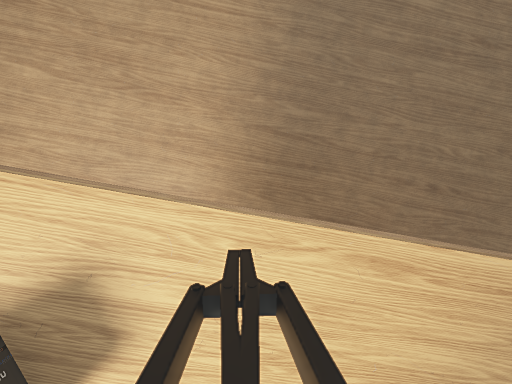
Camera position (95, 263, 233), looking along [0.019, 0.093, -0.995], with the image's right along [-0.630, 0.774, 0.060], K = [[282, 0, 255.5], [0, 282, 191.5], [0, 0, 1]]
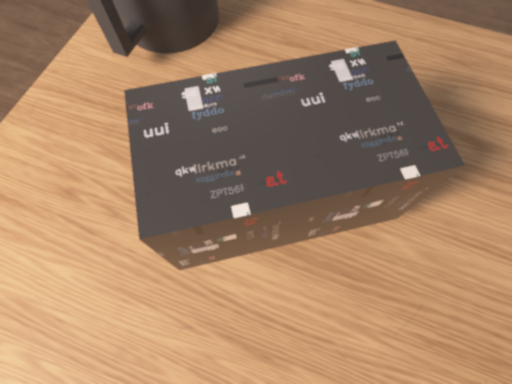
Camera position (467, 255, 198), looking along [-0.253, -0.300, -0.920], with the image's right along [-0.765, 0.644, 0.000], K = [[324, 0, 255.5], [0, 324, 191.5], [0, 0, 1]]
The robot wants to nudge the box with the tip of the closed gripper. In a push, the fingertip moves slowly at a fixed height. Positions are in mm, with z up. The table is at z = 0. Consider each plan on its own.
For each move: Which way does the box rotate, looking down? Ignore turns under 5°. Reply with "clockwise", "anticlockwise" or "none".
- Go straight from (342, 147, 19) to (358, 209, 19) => clockwise
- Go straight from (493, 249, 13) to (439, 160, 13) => clockwise
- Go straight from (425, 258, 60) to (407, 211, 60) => none
